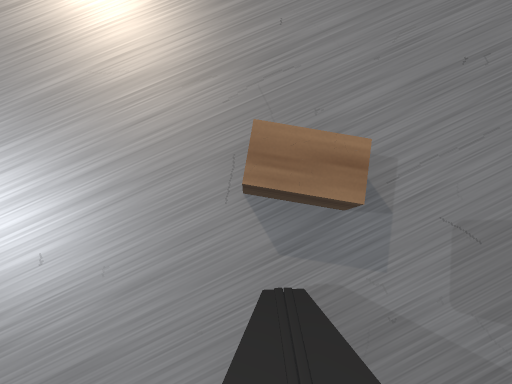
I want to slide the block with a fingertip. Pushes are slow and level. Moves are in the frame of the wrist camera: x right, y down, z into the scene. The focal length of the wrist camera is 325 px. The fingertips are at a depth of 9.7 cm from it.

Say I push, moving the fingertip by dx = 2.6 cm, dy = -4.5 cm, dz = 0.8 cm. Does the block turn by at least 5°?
Yes.
